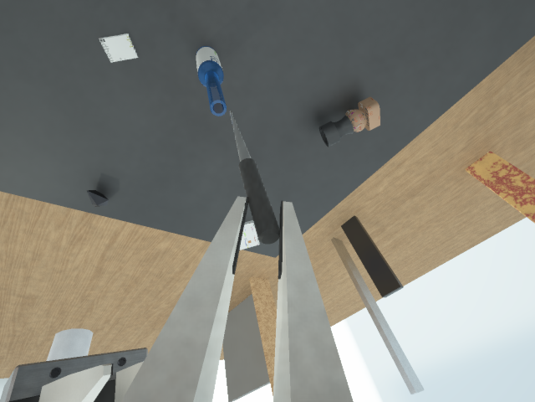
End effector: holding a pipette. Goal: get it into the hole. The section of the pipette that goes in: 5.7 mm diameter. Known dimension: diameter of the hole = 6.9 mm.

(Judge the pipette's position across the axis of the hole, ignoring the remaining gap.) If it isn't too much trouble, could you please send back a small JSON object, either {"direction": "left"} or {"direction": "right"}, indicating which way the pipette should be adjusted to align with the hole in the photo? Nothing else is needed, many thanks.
{"direction": "left"}
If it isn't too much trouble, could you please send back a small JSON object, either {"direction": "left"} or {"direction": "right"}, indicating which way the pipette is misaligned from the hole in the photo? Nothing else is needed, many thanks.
{"direction": "right"}
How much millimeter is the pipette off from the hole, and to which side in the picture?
7 mm to the right
